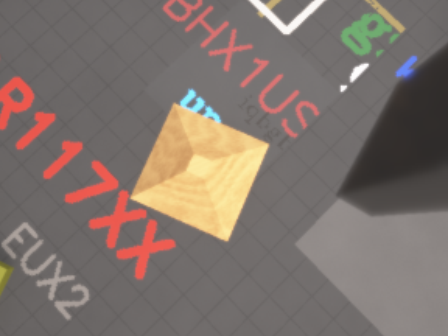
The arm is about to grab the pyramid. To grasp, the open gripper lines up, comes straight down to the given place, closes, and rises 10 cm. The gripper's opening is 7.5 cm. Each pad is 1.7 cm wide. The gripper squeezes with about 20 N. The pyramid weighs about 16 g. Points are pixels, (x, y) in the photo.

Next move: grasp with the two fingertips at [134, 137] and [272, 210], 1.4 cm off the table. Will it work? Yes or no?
No
